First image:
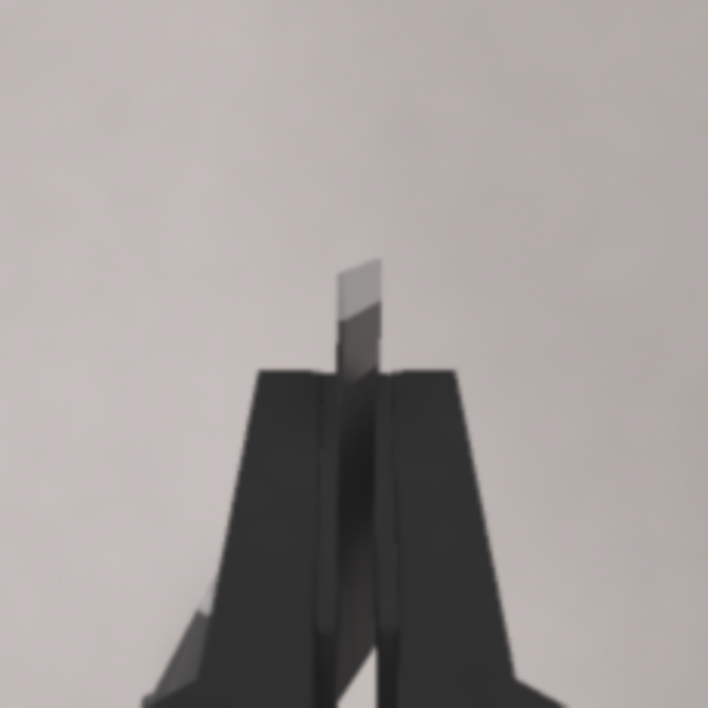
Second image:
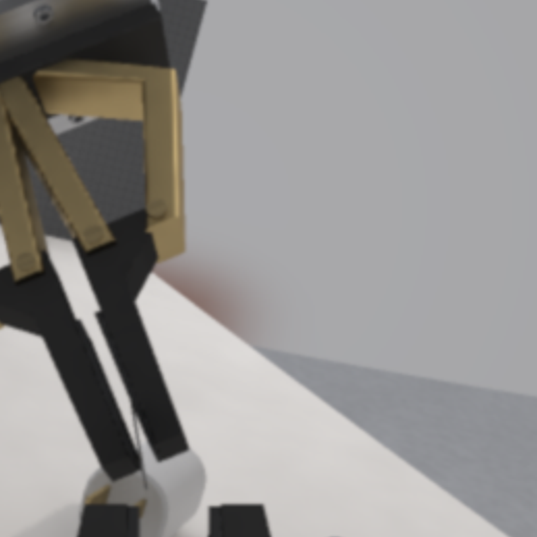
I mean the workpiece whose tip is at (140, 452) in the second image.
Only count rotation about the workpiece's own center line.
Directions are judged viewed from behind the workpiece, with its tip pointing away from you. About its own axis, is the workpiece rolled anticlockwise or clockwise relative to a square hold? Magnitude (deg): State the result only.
Anticlockwise, 14 degrees
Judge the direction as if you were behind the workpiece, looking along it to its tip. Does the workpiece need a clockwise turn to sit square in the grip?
Yes
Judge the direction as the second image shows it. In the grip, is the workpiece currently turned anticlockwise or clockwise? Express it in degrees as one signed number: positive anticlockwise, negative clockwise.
-14
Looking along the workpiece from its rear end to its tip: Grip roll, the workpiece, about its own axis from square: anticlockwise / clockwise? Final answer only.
Anticlockwise
